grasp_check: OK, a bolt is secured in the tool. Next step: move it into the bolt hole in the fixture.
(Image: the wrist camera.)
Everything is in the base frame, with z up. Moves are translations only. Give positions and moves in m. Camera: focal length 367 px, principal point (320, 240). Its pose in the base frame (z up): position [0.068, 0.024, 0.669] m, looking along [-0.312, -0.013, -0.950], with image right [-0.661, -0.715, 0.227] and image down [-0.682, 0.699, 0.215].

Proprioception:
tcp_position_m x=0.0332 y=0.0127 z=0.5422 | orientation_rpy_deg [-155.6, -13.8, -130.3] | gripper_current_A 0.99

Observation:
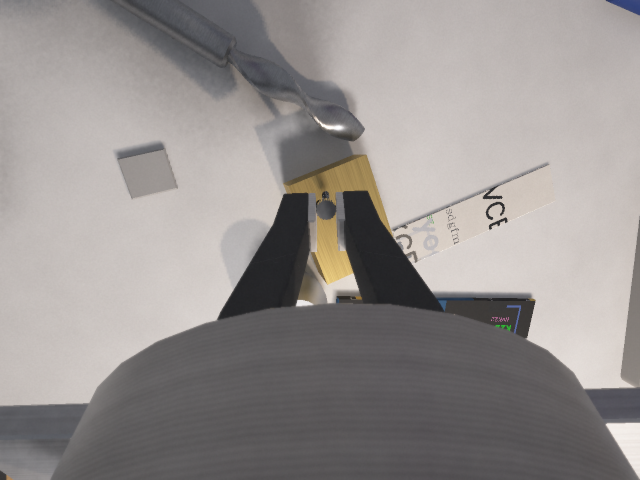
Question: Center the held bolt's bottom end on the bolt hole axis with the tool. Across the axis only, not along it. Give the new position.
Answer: x=0.0311 y=0.0167 z=0.5422
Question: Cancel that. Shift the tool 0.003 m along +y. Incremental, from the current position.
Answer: x=0.0000 y=0.0030 z=0.0000
